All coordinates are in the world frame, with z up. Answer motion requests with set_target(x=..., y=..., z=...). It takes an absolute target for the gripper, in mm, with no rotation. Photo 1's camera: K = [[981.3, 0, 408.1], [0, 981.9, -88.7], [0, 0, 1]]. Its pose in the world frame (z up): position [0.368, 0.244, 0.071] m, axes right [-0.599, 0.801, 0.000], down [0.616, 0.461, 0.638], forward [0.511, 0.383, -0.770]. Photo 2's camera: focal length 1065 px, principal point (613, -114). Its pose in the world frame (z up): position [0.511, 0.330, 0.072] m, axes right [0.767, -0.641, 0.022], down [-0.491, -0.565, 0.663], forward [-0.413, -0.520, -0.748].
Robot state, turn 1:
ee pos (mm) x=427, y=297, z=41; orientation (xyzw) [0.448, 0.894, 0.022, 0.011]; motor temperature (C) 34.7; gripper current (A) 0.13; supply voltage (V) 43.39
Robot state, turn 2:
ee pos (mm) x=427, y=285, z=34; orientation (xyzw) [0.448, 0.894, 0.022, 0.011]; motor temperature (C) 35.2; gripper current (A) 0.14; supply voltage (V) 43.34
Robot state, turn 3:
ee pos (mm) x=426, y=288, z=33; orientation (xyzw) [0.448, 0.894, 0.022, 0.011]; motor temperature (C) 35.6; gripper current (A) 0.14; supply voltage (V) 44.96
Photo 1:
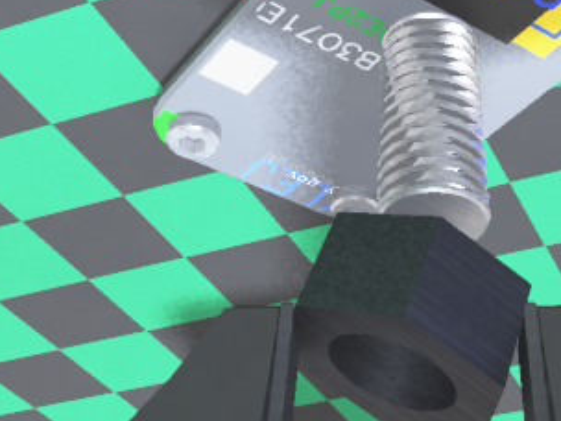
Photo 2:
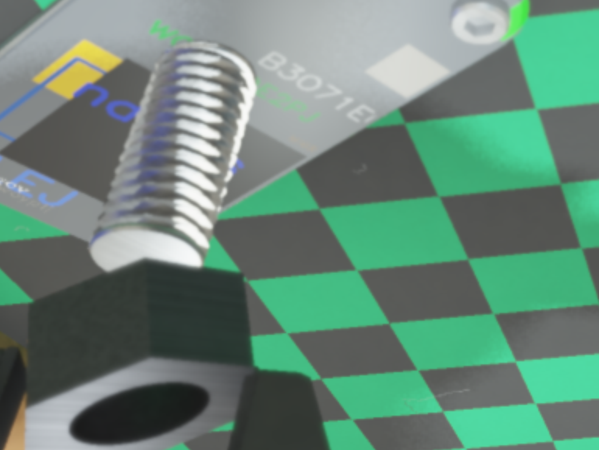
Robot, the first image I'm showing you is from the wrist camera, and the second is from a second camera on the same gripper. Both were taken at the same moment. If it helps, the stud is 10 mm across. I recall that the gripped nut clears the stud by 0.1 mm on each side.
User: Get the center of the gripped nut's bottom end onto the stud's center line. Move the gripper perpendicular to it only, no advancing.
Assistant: set_target(x=426, y=289, z=33)
